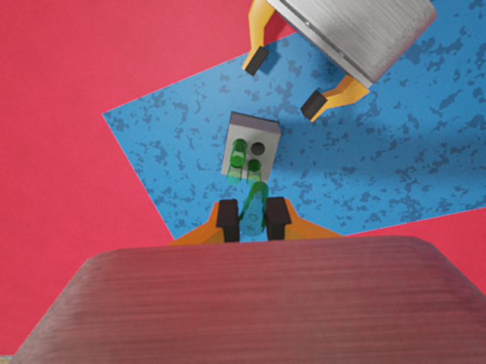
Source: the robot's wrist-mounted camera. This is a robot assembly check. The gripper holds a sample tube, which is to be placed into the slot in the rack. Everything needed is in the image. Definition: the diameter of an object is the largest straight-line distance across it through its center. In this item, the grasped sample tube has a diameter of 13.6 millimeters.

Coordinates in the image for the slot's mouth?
[257, 148]

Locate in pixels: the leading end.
[259, 189]

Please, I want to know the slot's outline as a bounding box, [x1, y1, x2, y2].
[250, 141, 265, 155]

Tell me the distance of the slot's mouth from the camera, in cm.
25.6 cm

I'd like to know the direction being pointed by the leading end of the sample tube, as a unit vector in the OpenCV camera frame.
[0.12, -0.21, 0.97]

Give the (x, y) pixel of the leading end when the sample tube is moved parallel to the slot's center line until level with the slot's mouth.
[258, 153]

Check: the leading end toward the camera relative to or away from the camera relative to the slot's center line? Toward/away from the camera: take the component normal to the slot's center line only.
Away

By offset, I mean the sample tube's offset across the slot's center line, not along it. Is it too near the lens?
No

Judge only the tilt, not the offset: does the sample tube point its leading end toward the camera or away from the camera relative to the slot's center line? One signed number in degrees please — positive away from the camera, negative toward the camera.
15

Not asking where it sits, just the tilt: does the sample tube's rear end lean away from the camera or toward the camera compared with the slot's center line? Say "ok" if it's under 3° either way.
Toward

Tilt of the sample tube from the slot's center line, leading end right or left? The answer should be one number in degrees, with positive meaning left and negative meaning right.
-4

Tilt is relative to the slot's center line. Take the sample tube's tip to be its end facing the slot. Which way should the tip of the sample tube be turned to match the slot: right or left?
Left
